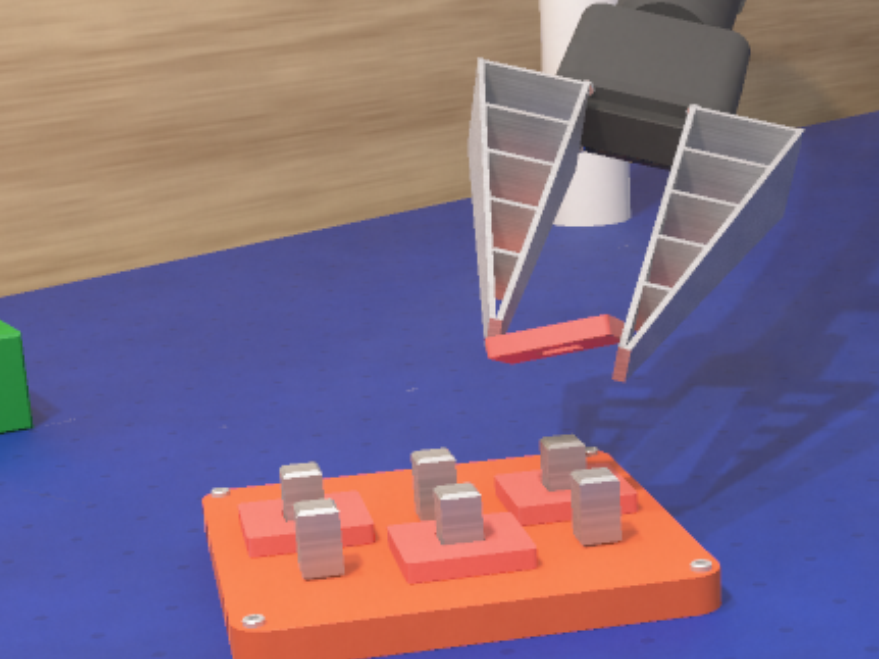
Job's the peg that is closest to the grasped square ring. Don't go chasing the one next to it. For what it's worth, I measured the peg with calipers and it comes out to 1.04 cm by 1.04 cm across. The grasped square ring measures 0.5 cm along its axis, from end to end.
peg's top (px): [562, 439]
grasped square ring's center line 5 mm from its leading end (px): [556, 331]
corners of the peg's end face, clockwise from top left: [543, 437], [573, 433], [580, 441], [550, 444]
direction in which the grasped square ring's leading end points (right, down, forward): [0.18, 0.98, 0.01]
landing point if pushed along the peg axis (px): [564, 442]
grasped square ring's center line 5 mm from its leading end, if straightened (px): [558, 331]
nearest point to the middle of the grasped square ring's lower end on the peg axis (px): [557, 347]
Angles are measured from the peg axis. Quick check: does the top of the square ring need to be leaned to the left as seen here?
No.
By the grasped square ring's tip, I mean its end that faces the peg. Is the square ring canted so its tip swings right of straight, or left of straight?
Right
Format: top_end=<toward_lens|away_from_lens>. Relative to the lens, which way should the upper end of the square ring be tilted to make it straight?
top_end=toward_lens
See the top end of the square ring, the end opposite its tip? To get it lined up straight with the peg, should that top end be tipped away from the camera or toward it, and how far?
Toward the camera, 17 degrees.
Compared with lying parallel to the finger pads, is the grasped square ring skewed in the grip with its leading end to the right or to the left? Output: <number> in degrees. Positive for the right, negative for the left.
23
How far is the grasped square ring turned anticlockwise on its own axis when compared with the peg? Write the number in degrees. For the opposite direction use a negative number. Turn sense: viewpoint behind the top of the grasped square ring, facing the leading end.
-21
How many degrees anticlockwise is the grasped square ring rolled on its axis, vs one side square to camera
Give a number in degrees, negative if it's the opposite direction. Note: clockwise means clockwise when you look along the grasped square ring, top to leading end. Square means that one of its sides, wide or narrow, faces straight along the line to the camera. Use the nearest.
-9
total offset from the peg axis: 3.1 mm
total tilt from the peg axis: 18°
